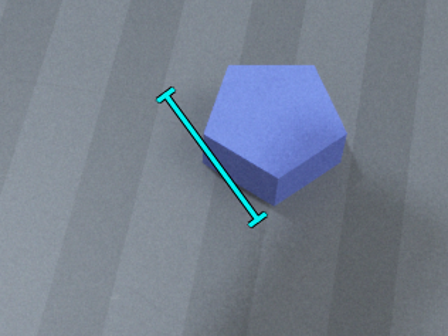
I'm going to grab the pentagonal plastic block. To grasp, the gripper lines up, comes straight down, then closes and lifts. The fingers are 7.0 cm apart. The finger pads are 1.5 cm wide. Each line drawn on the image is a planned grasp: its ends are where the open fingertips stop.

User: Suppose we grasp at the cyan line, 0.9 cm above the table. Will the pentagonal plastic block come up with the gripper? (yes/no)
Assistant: no
